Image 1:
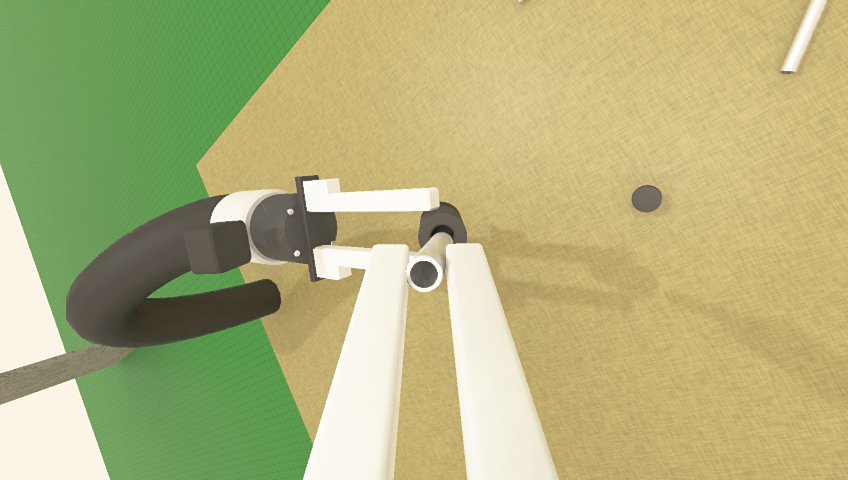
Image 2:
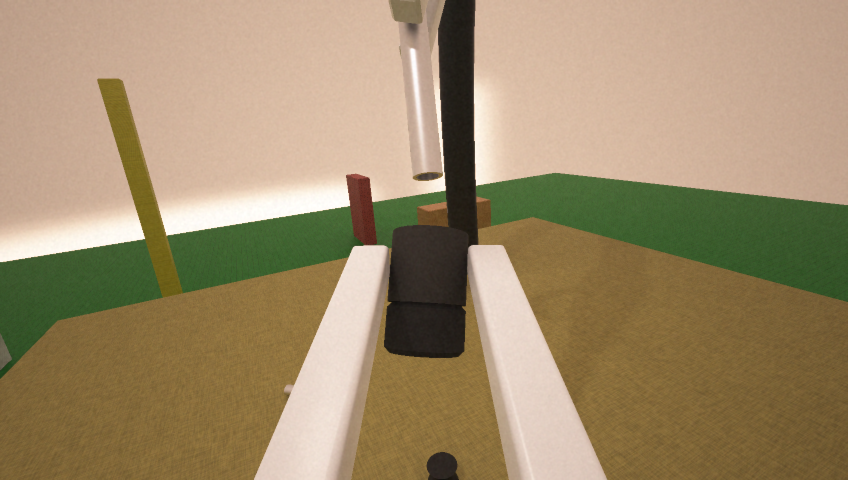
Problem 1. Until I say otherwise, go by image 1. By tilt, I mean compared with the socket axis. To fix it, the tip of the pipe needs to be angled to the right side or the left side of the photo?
It needs to be angled to the left side.
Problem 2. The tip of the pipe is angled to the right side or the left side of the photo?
It is angled to the right side.
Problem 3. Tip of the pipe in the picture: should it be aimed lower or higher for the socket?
higher
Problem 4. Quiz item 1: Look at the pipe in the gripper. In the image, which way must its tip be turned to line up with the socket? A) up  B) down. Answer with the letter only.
A
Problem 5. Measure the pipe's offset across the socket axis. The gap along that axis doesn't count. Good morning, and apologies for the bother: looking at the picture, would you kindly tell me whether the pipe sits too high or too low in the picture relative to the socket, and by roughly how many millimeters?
Too high, by 2 mm
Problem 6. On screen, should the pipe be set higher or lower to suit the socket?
lower
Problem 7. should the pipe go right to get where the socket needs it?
yes
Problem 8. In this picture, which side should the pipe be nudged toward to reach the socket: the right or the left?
It should be nudged toward the right.
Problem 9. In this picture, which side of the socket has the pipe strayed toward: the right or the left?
It has strayed toward the left.
